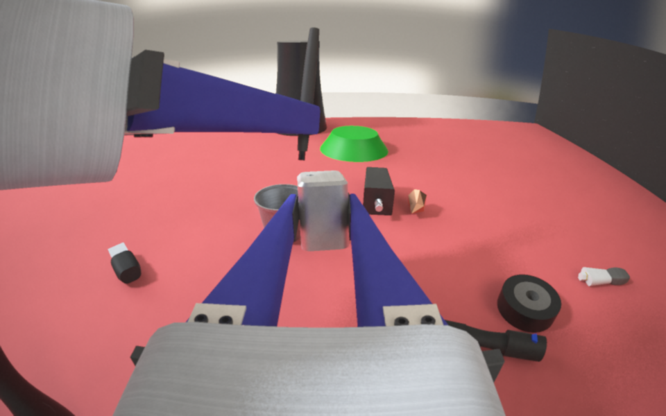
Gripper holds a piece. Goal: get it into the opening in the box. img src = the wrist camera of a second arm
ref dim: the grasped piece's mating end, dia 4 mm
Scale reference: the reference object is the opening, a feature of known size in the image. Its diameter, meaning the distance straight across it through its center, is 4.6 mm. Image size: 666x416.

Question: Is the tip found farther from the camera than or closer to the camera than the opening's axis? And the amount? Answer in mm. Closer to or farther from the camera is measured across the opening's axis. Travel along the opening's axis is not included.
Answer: Hard to tell from this view: probably between 5 mm closer and 8 mm farther. I'd look again from closer, or from another side.
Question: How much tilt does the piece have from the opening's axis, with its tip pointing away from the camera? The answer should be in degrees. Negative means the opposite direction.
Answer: -7
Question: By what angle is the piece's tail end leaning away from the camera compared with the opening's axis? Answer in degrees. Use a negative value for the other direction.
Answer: 7
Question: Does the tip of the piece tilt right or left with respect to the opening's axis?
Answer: left
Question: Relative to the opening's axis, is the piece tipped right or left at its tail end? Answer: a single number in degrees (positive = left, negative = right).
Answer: -8
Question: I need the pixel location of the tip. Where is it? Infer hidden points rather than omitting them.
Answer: (301, 160)
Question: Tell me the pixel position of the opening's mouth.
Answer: (310, 175)
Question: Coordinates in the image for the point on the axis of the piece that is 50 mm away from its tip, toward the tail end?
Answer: (309, 73)
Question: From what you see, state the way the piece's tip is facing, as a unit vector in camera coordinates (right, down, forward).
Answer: [-0.09, 0.98, 0.15]
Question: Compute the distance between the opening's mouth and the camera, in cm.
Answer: 19.6 cm
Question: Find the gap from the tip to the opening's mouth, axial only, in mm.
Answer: 8 mm
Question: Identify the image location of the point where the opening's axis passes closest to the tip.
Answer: (309, 160)
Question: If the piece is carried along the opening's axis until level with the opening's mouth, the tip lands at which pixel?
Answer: (302, 175)
